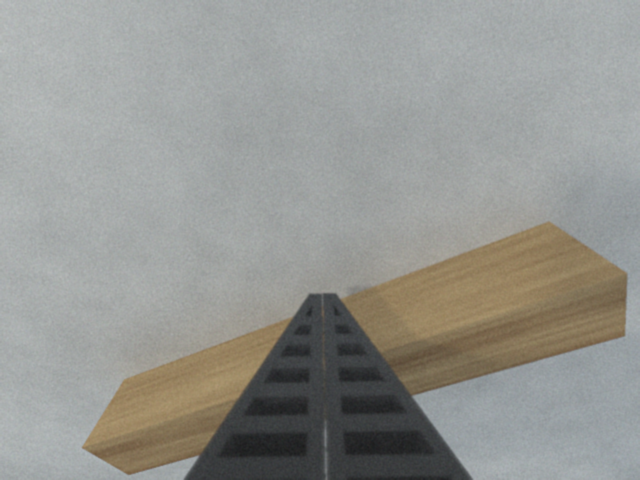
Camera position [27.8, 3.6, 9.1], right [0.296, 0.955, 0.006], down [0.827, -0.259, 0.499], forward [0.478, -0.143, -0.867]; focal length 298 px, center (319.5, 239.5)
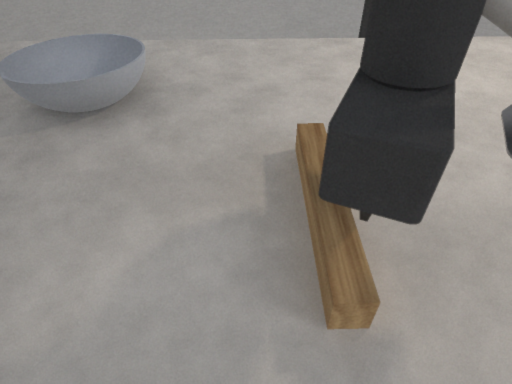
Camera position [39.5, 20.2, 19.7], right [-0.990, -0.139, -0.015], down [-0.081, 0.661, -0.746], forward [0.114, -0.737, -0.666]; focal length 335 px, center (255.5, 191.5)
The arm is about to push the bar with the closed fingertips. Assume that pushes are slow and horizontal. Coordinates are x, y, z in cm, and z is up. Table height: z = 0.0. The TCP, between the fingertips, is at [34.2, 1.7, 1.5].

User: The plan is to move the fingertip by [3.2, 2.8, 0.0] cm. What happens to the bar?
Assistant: It slides, and turns clockwise by about 15° (seen from above).
